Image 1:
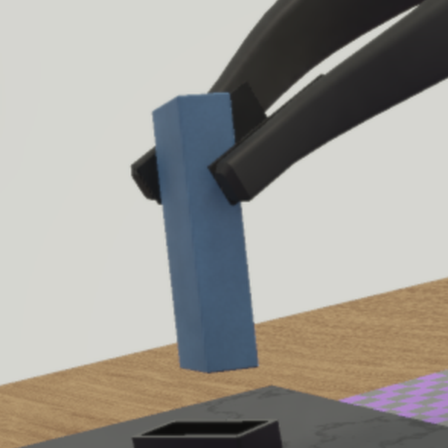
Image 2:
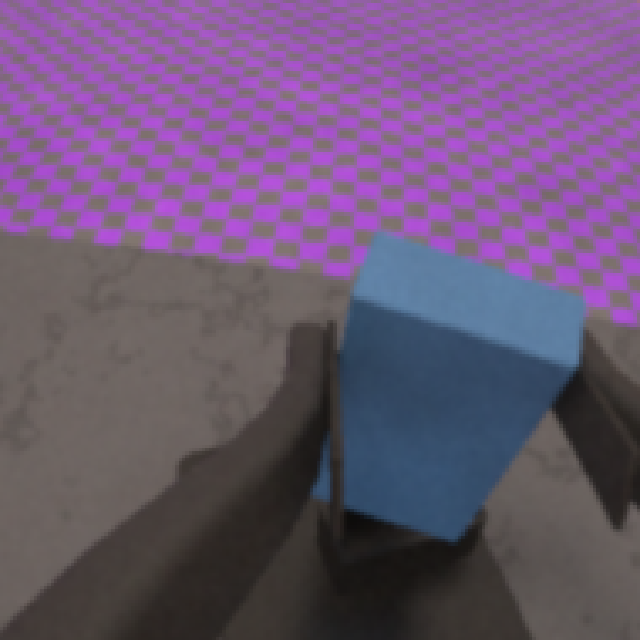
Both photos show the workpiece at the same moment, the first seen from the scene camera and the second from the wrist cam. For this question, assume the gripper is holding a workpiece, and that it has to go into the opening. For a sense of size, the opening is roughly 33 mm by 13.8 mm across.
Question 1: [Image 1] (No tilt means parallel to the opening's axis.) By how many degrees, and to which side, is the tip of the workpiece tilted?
4° to the left
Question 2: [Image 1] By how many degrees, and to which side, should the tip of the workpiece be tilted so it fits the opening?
4° to the right
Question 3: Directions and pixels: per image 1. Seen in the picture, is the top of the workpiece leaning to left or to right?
right
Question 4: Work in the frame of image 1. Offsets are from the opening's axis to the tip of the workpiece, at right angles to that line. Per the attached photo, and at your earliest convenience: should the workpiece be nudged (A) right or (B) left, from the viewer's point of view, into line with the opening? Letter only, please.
B
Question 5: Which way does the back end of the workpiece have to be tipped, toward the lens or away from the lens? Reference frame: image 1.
Toward the lens
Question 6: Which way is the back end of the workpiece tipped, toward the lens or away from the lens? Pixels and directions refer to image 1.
Away from the lens
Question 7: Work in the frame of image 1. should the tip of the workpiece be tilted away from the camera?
yes
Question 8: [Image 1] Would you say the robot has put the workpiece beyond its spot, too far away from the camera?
No
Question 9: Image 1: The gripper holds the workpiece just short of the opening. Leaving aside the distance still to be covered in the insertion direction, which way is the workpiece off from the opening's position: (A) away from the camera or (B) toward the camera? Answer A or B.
B
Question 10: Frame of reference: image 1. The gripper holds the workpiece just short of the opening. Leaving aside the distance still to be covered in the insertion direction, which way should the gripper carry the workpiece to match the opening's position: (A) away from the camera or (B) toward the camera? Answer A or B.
A
